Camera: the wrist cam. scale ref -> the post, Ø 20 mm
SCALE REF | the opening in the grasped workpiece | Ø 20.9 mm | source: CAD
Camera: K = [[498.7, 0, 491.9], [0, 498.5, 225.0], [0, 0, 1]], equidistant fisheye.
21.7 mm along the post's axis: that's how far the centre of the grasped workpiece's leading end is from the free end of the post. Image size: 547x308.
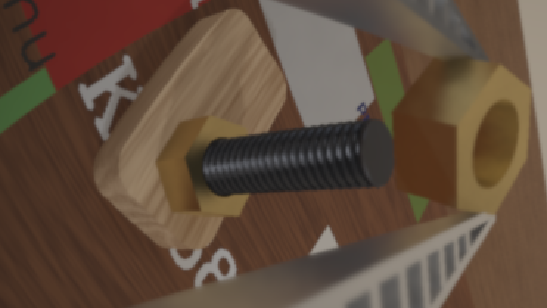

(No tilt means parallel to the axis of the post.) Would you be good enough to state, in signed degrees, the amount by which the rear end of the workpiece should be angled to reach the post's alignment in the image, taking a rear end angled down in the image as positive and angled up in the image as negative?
-15°
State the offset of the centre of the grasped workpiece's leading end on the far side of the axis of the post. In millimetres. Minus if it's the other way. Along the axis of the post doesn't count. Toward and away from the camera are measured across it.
-11.4
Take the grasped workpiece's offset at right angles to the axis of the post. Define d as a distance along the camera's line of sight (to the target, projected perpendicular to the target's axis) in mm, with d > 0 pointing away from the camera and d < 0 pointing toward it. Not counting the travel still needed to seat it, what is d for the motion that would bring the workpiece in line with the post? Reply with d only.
11.4
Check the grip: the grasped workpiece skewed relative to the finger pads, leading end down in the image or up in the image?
up
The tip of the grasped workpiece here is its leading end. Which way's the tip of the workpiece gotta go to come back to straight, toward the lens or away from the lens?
Toward
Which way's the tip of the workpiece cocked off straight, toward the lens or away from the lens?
Away
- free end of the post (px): (380, 152)
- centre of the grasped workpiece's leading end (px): (436, 129)
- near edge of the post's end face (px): (364, 154)
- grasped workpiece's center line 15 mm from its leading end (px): (489, 142)
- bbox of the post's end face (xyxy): [364, 120, 394, 185]
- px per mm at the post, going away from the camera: 1.7
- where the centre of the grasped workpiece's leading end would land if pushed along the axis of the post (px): (358, 136)
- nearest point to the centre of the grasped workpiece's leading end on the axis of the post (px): (453, 148)
